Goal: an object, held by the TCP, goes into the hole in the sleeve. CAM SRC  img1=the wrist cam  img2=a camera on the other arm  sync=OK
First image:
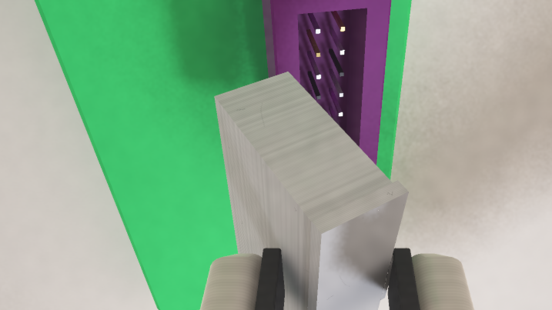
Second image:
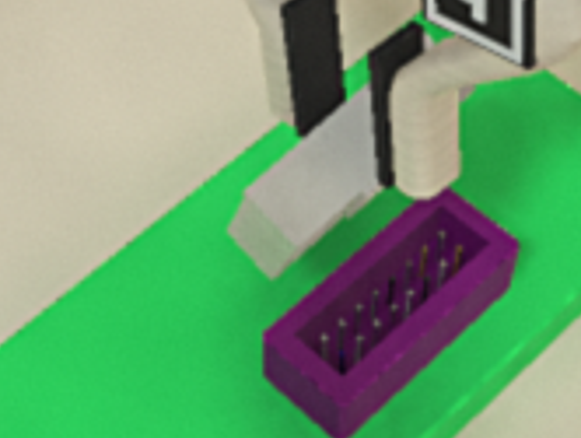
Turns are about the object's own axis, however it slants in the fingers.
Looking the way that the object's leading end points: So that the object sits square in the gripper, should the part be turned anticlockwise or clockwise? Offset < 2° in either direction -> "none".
anticlockwise
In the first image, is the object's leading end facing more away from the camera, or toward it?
away
